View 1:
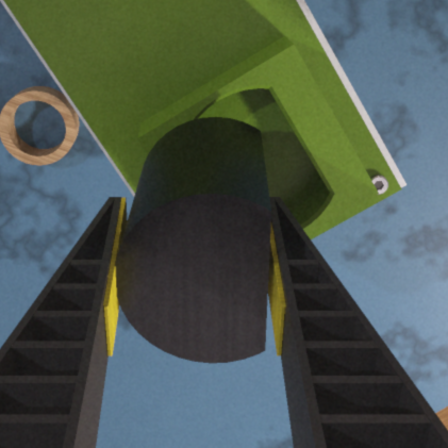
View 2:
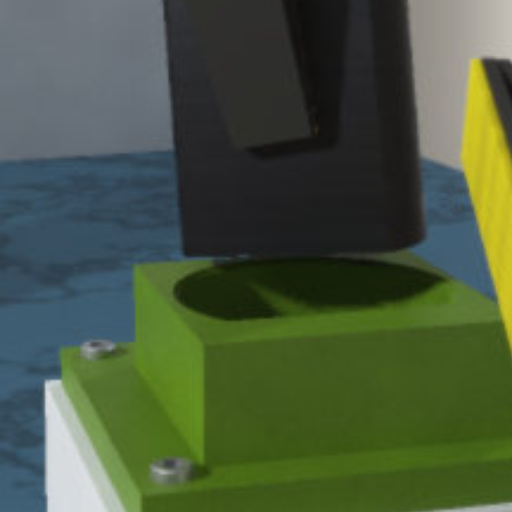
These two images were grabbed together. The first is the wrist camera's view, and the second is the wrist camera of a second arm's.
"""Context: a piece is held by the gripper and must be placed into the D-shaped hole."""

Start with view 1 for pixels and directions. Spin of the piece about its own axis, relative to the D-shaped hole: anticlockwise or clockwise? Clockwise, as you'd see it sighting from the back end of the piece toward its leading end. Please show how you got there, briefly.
Across its leading end, its midline runs from (156, 187) to (274, 189)
Matched to the D-shaped hole, that would run from (165, 215) to (267, 160)
So it's rolled about 32° clockwise
So: Clockwise
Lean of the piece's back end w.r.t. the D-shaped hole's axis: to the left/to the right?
Left
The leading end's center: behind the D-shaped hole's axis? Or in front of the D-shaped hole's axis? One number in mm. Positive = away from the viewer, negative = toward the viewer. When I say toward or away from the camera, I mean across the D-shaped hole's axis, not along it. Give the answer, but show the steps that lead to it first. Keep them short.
View 1: leading end at (215, 188), D-shaped hole at (259, 166)
View 2: leading end at (303, 243), D-shaped hole at (314, 289)
Let g be the gap along the axis, d the offset away from view 1's camera, and s the offset to the right in view 1
s ≈ -12.7 mm
In view 1 it looks 1.9 mm out along the axis: 0.32 g + 0.94 d + 0.1 s = 1.9
In view 2 it looks 7.4 mm out along the axis: 0.97 g - 0.25 s = 7.4
Solving: g = 4.4 mm, d = 1.9 mm
So: 1.9
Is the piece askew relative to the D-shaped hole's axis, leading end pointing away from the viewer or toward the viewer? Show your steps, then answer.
Leading end at (215, 188)
30 mm back along its center line: (213, 244)
If it were straight, that would be at (220, 234)
The difference has a component of 9.1 px away from the viewer
At about 4.17 px/mm, that's 9.1 / 4.17 = 2.2 mm
Its back end leans asin(2.2 / 30) = 4° that way, so its leading end points toward the viewer
So: Toward
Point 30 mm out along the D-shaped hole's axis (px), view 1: (273, 207)
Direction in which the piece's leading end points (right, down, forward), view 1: [0.04, -0.37, 0.93]
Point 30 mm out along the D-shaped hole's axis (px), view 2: (313, 96)
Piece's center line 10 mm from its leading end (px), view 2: (298, 181)
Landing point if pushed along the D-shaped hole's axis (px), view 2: (303, 269)
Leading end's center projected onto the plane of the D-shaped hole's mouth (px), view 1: (214, 183)
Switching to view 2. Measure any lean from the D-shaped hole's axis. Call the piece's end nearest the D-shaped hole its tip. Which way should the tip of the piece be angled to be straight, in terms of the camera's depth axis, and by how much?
Away from the camera, 4°
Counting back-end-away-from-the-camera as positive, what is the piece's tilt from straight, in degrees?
4 degrees
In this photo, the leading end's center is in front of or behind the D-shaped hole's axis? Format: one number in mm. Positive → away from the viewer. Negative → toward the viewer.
12.7
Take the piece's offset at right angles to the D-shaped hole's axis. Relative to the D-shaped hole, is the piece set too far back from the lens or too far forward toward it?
Too far back from the lens, 12.7 mm.
